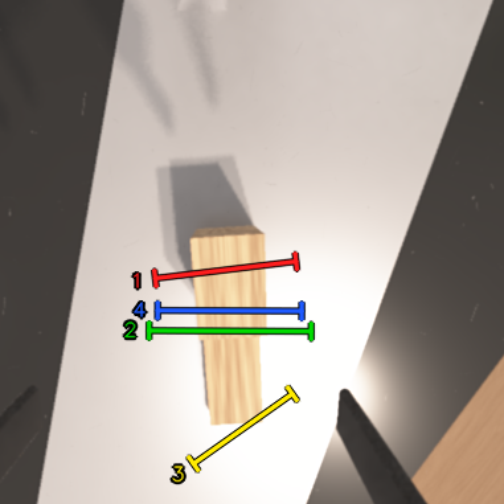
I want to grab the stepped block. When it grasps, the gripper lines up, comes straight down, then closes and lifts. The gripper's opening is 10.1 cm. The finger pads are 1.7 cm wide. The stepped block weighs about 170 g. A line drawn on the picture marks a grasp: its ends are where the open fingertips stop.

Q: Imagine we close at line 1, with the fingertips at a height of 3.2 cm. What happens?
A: It's held firmly, and lifts cleanly.
